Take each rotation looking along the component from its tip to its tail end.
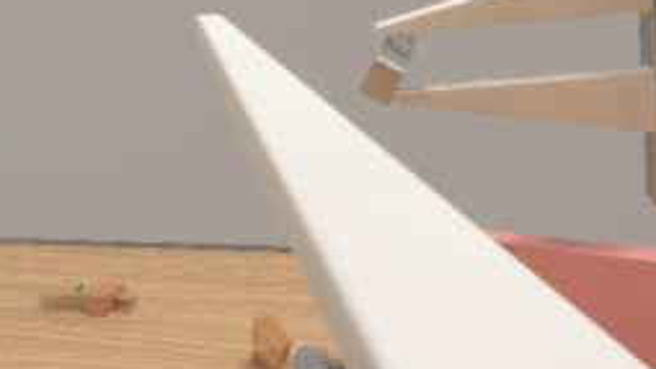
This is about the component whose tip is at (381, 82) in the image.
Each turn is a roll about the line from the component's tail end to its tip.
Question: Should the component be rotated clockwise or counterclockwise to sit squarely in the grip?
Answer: Counterclockwise
